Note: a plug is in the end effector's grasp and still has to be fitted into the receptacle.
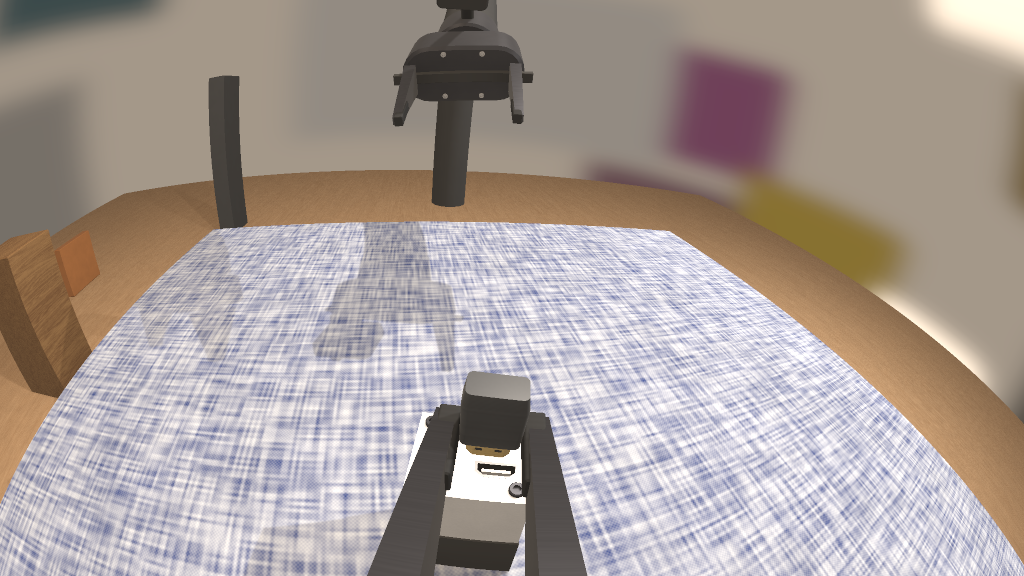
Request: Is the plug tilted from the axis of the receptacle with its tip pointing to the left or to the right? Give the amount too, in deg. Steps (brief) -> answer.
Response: Tip at [487, 450]
30 mm back along its center line: [497, 394]
If it were straight, that would be at [495, 384]
The difference has a component of 3.3 px to the right
At about 3.78 px/mm, that's 3.3 / 3.78 = 0.9 mm
Its top leans asin(0.9 / 30) = 2° that way, so its tip points to the left
Final answer: Left, 2 degrees

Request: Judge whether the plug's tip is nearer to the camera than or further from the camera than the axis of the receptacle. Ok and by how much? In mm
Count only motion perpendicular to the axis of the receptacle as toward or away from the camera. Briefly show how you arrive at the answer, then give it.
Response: Tip at [487, 450], receptacle at [496, 470]
Gap along the axis ≈ 24.8 mm
Pushed straight in, it lands at [483, 488]
Its miss has a component of 19.8 px nearer to the camera
Scale that way ≈ 2.14 px/mm
Offset = 19.8 / 2.14 = 9.3 mm
Final answer: Nearer, 9.3 mm

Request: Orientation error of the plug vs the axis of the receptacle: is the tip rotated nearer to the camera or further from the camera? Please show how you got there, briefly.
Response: Tip at [487, 450]
30 mm back along its center line: [497, 394]
If it were straight, that would be at [495, 384]
The difference has a component of 9.4 px nearer to the camera
At about 2.58 px/mm, that's 9.4 / 2.58 = 3.6 mm
Its top leans asin(3.6 / 30) = 7° that way, so its tip points further from the camera
Final answer: Further
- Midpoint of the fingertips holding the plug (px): [492, 417]
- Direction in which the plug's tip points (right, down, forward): [-0.13, 0.81, 0.57]
